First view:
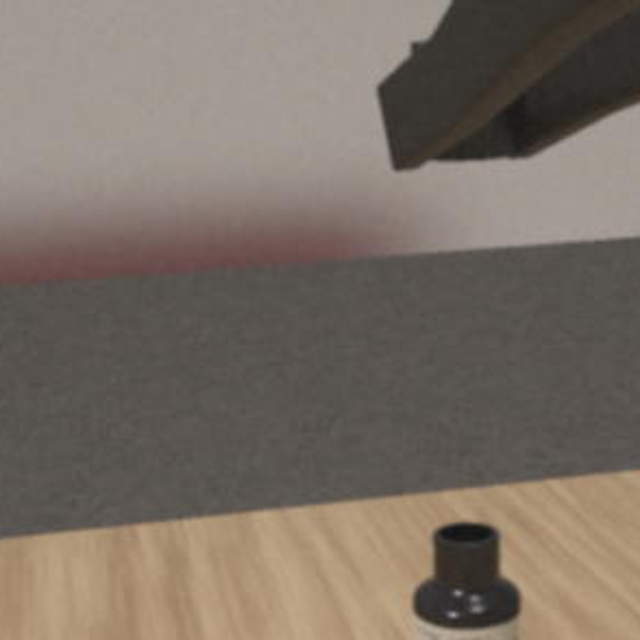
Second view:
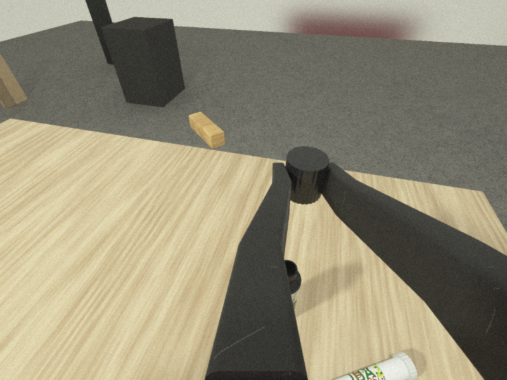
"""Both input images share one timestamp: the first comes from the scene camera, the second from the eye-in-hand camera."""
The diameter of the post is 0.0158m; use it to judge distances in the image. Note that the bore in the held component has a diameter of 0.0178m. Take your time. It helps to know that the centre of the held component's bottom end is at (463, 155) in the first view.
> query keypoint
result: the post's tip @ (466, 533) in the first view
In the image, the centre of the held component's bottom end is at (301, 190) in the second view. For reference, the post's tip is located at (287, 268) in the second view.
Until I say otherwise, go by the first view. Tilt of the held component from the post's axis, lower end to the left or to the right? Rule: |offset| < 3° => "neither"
neither
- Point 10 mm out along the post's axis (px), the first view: (465, 492)
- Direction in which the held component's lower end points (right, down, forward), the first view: [0.04, 0.94, 0.35]
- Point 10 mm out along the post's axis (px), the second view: (289, 261)
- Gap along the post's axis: 0.0862 m
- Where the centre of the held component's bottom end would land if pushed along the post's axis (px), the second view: (287, 269)
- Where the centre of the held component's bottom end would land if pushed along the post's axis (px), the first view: (467, 534)
